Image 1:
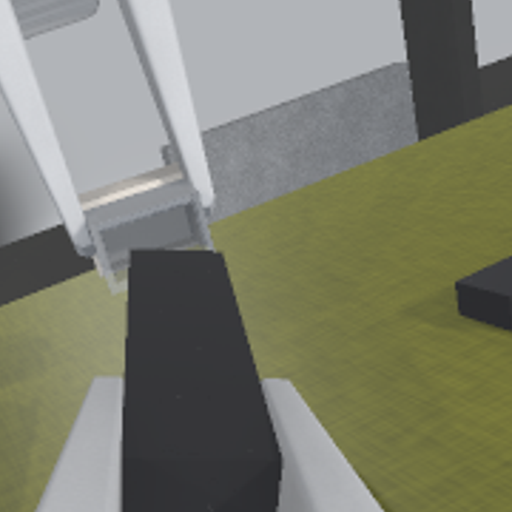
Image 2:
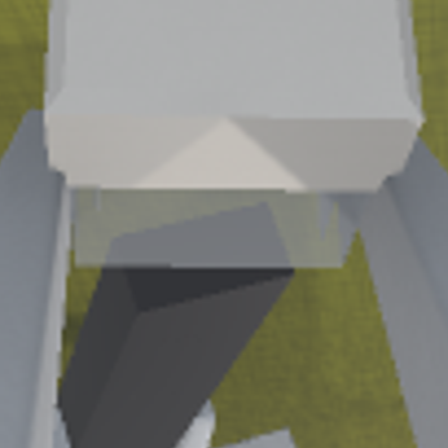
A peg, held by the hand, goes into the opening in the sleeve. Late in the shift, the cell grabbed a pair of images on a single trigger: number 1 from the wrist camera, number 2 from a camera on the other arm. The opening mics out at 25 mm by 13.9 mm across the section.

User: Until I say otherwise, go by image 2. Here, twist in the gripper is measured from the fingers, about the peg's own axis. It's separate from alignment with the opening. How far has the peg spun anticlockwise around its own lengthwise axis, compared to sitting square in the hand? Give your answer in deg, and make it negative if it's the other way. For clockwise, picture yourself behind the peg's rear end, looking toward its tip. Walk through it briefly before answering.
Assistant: Across its tip, its midline runs from (125, 274) to (281, 237)
Square in the fingers, that would run from (125, 274) to (281, 237)
So it's rolled about 0°
=> 0

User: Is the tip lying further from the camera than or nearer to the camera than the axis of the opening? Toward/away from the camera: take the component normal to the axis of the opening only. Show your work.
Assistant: Image 2: tip at (205, 255), opening at (207, 191)
Image 1: tip at (175, 272), opening at (154, 244)
Let g be the gap along the axis, d the offset away from image 2's camera, and s the offset to the right in image 2
s ≈ 0.8 mm
In image 2 it looks 8.3 mm out along the axis: 0.45 g - 0.89 d + 0.01 s = 8.3
In image 1 it looks 8.1 mm out along the axis: 0.29 g + 0.95 d + 0.12 s = 8.1
Solving: g = 21.9 mm, d = 1.7 mm
=> Further

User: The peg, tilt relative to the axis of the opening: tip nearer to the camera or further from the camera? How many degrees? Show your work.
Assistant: Tip at (205, 255)
50 mm back along its center line: (142, 377)
If it were straight, that would be at (187, 378)
The difference has a component of 6.1 px nearer to the camera
At about 5.9 px/mm, that's 6.1 / 5.9 = 1.0 mm
Its rear end leans asin(1.0 / 50) = 1° that way, so its tip points further from the camera
=> Further, 1°

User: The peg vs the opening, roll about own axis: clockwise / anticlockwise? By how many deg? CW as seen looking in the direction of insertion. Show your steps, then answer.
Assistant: Across its tip, its midline runs from (125, 274) to (281, 237)
Matched to the opening, that would run from (121, 249) to (286, 261)
So it's rolled about 18° clockwise
=> Clockwise, 18°

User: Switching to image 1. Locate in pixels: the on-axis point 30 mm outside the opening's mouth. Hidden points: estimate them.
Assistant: (175, 276)

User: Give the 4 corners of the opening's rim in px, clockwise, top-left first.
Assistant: (100, 233), (192, 203), (206, 254), (117, 283)

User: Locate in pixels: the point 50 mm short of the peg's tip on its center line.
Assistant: (185, 358)

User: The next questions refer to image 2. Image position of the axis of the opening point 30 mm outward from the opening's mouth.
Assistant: (194, 291)

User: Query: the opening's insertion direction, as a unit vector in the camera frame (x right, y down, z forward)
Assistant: [0.07, -0.49, -0.87]

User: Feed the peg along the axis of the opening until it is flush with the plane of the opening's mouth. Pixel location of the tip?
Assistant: (216, 178)

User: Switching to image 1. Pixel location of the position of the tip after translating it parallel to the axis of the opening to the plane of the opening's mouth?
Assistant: (160, 248)

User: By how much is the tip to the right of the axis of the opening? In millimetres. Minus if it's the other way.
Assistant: 1.4

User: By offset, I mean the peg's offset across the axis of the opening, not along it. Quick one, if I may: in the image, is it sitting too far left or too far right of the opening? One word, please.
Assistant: right
